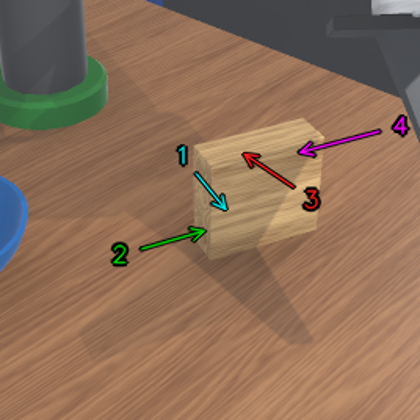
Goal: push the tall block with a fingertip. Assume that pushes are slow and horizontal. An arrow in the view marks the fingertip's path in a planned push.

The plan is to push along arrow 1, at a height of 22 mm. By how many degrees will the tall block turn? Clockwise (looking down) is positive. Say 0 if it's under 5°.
-16
